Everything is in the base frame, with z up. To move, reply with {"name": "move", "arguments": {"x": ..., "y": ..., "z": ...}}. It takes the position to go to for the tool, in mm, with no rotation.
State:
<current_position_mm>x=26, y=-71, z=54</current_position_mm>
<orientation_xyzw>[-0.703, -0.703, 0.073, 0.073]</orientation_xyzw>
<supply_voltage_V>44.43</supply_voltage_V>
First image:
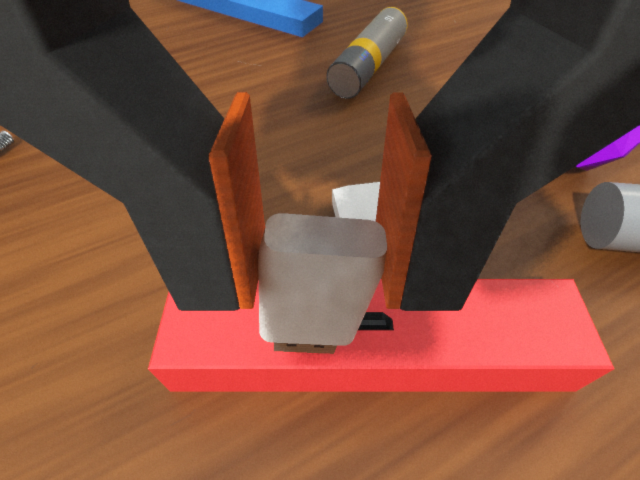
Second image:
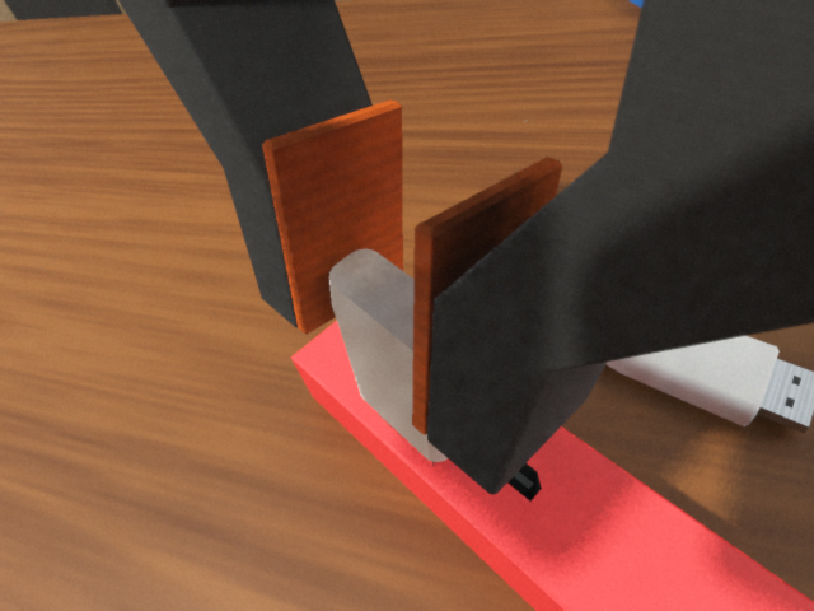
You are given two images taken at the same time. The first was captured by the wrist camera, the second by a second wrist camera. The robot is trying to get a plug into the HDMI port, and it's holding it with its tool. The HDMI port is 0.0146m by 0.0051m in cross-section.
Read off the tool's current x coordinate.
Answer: 26 mm
